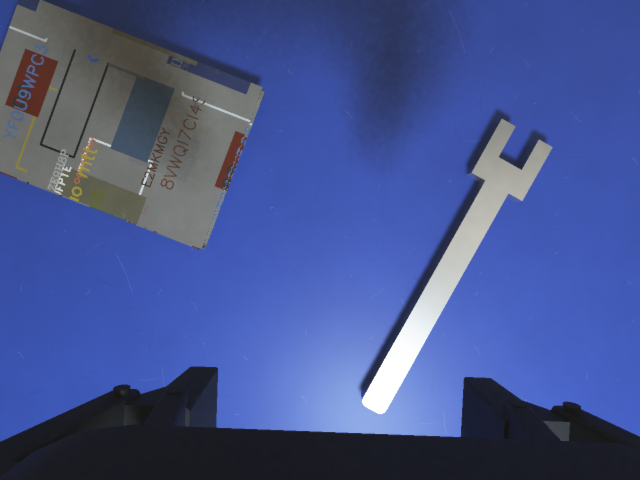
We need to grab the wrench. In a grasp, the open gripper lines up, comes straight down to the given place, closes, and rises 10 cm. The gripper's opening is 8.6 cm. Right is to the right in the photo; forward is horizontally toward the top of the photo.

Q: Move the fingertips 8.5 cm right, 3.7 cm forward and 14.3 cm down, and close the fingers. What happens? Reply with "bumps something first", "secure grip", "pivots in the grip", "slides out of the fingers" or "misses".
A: secure grip

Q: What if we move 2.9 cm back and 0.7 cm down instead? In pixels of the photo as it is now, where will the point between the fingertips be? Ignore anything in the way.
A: (338, 471)

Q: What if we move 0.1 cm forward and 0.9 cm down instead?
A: (338, 390)

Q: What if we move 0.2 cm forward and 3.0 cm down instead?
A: (336, 368)
